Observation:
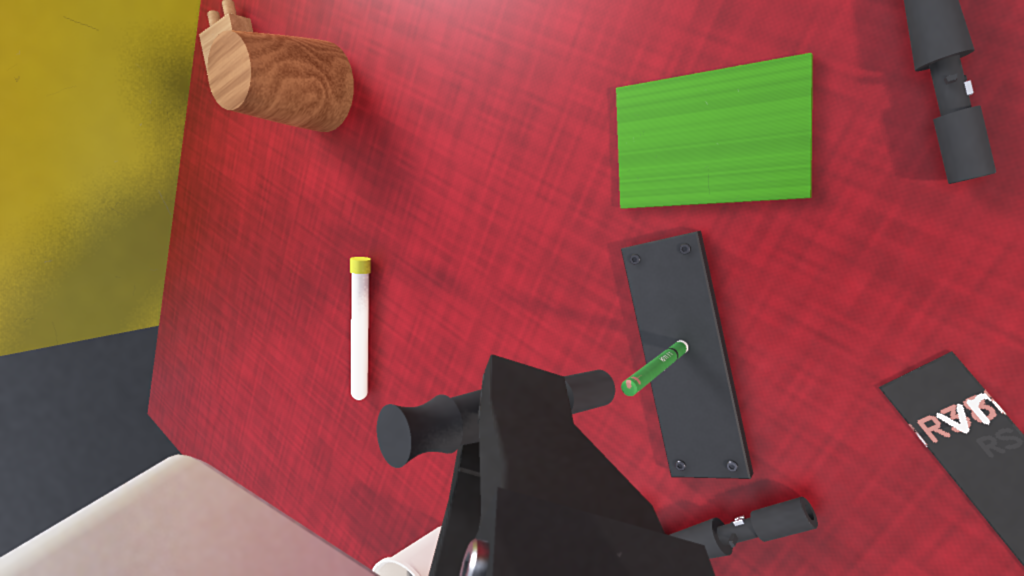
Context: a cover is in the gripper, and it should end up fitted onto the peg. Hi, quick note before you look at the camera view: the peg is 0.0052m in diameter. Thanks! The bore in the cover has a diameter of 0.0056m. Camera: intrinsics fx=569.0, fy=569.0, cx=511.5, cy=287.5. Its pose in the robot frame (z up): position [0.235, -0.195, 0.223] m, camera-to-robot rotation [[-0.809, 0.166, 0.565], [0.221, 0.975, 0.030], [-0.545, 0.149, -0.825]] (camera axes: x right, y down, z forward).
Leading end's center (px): x=601, y=387
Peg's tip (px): x=628, y=388
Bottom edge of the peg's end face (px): x=628, y=394
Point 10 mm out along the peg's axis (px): x=615, y=398
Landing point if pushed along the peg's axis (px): x=607, y=383

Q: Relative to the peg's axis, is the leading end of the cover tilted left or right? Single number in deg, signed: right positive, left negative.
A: 13

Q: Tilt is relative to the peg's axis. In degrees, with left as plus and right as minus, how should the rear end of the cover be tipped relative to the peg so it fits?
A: -13°

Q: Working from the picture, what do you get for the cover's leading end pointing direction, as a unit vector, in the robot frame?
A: [-0.19, 0.16, -0.97]

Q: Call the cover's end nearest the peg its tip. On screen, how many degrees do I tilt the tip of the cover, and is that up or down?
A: 6°, up

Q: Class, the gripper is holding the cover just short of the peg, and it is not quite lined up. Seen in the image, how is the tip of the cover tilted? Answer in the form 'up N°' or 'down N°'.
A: down 6°

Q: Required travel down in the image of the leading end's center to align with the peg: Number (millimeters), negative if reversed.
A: 0.4

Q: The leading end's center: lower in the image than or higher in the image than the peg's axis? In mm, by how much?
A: Higher, 0.4 mm

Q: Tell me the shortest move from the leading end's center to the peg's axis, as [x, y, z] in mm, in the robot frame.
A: [-6.8, 2.2, 0.0]

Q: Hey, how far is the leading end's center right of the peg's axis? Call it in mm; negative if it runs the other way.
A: -7.1

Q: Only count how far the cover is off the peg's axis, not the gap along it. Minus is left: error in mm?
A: -7.1 mm

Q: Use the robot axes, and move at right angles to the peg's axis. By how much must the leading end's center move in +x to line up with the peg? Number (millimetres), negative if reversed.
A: -6.8

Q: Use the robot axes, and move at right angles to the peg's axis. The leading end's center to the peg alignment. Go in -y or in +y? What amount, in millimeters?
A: +y, 2.2 mm
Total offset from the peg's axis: 7.1 mm
